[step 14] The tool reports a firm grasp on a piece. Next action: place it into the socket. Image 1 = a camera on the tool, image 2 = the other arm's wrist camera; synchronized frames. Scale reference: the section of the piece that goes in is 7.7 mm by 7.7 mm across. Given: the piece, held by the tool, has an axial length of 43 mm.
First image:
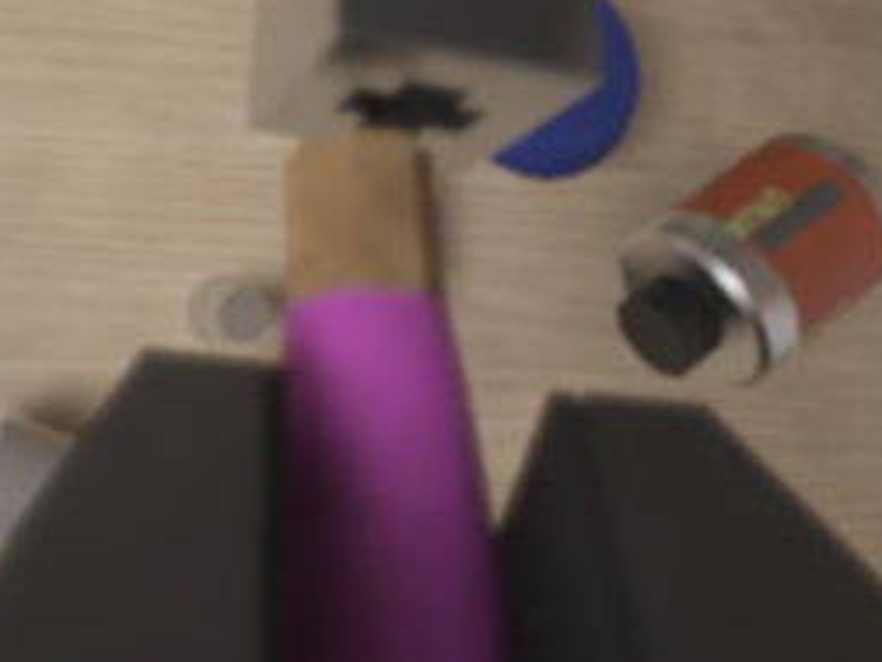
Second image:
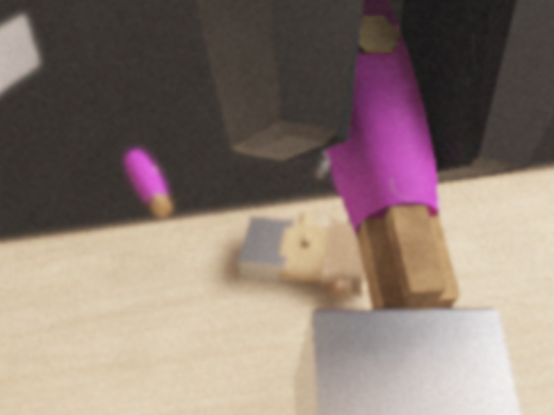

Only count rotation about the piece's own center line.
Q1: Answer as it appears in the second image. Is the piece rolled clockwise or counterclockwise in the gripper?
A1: Counterclockwise
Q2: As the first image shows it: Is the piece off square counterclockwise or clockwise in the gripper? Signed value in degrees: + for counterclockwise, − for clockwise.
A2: -11
